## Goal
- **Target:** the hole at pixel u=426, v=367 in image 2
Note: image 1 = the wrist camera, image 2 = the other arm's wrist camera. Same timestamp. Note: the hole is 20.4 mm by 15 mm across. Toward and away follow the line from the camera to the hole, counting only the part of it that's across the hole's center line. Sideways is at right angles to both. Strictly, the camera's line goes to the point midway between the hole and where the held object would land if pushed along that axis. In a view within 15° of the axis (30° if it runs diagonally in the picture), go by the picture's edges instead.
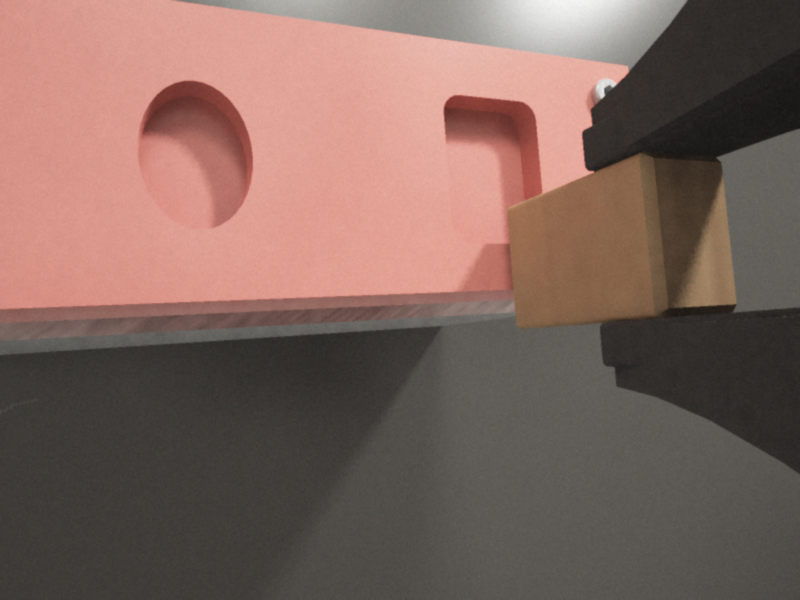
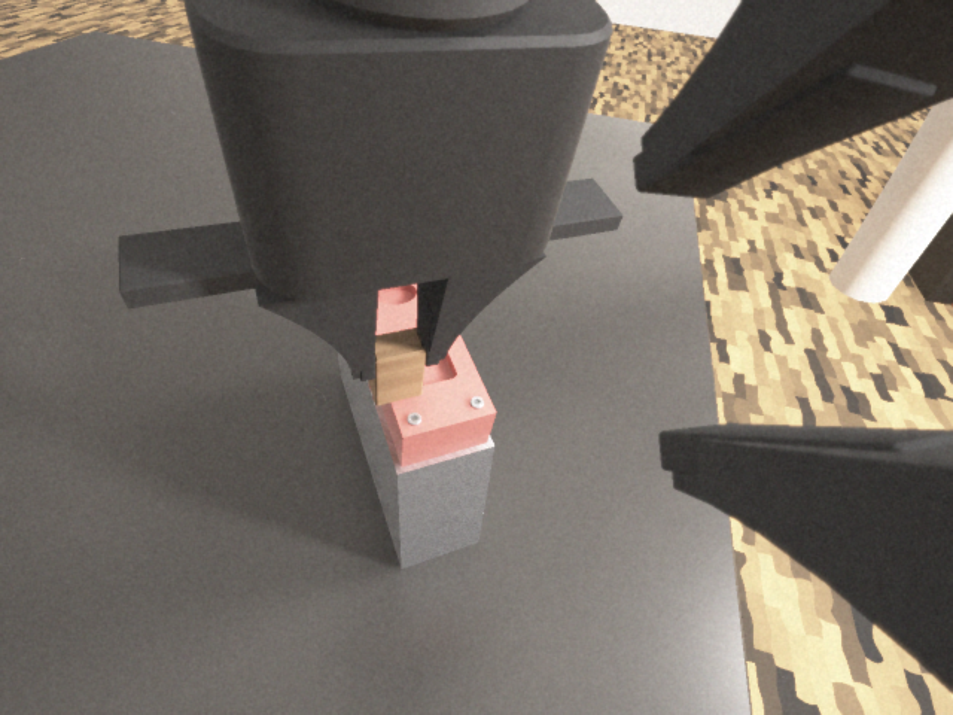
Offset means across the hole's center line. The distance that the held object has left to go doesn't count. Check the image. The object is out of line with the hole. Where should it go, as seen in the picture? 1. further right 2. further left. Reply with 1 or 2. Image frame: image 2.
1
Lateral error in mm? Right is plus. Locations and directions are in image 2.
-11 mm
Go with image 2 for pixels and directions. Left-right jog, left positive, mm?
-11 mm
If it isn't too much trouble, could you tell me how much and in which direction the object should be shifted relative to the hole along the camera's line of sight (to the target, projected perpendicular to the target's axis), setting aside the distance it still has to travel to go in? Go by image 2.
11 mm away from the camera
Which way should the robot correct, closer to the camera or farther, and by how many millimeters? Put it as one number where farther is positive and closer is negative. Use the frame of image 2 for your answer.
+11 mm
